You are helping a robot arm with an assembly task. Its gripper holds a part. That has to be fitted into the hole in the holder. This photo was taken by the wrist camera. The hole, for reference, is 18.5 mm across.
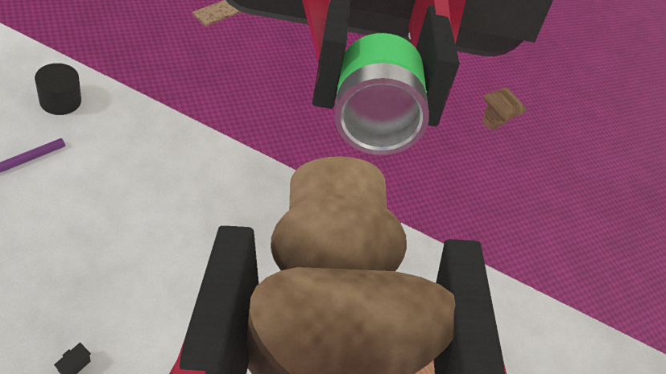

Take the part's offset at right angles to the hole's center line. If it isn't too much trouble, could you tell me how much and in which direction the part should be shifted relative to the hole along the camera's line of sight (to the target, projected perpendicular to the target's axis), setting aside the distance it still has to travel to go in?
8 mm away from the camera
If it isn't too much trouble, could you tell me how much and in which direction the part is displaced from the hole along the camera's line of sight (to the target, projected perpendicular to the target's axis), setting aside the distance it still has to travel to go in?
8 mm toward the camera
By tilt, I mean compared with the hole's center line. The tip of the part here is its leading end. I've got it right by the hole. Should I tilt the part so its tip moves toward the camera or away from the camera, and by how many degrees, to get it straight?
Tip away from the camera, 20.2°
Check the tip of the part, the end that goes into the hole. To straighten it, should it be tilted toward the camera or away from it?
Away from it
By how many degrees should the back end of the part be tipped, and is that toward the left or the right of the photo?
3.8°, toward the left.
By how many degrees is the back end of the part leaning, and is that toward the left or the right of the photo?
3.8°, toward the right.
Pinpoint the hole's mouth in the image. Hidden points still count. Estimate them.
(381, 118)
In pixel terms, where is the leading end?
(337, 179)
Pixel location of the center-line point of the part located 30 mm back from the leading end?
(340, 345)
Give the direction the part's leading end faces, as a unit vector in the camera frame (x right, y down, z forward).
[-0.01, -0.85, 0.53]
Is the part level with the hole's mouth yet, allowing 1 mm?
No
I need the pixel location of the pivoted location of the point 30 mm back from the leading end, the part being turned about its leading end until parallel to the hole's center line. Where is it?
(326, 316)
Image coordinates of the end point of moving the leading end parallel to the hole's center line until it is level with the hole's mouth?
(345, 88)
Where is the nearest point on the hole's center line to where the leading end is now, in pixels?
(382, 212)
